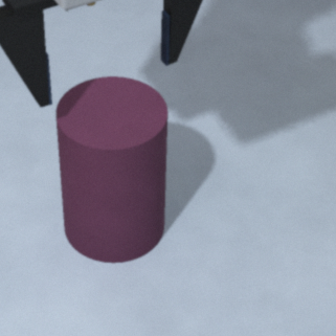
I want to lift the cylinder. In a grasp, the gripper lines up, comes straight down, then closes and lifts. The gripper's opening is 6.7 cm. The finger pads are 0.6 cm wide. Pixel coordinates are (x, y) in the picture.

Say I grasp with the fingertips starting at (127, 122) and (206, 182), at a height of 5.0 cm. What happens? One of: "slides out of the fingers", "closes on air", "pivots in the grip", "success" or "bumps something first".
slides out of the fingers
